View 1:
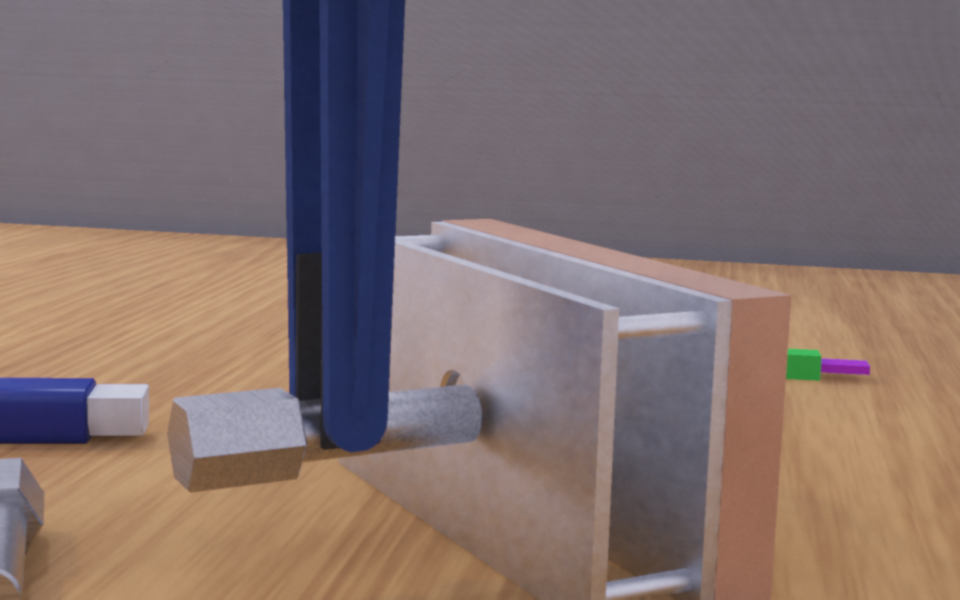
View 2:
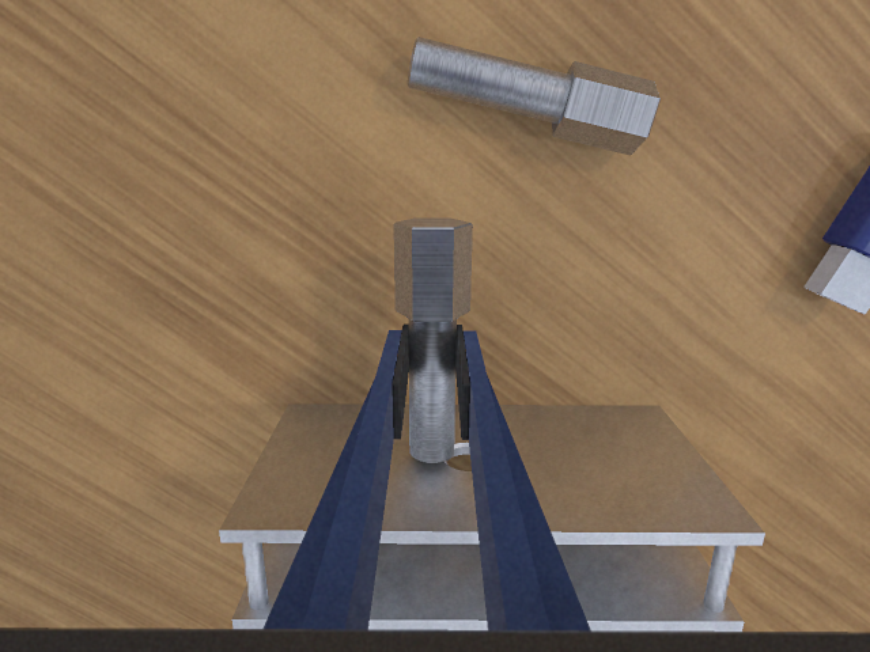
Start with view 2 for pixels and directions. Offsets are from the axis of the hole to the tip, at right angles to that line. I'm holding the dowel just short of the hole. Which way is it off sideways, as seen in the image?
Left.
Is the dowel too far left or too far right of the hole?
left
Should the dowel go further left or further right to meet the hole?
right
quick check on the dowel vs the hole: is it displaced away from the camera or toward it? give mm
toward the camera, 0.7 mm
